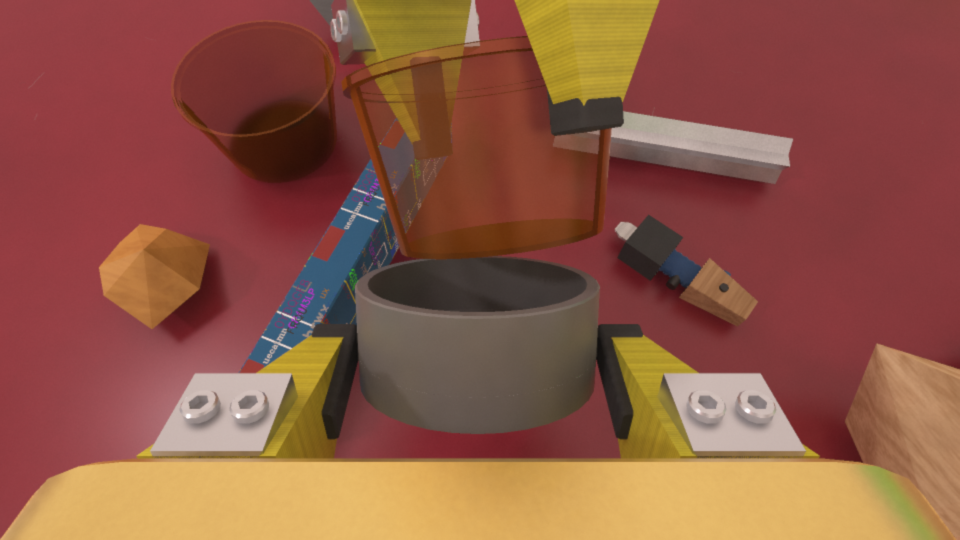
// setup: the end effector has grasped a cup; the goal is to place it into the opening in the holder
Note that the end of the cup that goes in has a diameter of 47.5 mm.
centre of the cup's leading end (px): [500, 238]
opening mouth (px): [477, 279]
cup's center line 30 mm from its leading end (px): [485, 107]
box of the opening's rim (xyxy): [367, 257, 586, 311]
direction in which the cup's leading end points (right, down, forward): [0.12, 0.98, 0.18]
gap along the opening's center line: 9.5 mm
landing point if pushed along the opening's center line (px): [500, 277]
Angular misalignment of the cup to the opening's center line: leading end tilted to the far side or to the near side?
near side
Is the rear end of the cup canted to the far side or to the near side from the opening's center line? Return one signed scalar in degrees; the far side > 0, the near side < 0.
1.8
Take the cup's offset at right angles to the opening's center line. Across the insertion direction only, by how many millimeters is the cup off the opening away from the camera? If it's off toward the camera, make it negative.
+2.4 mm
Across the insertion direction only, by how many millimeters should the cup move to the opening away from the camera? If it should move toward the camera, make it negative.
-2.4 mm
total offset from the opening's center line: 6.0 mm
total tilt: 7.3°
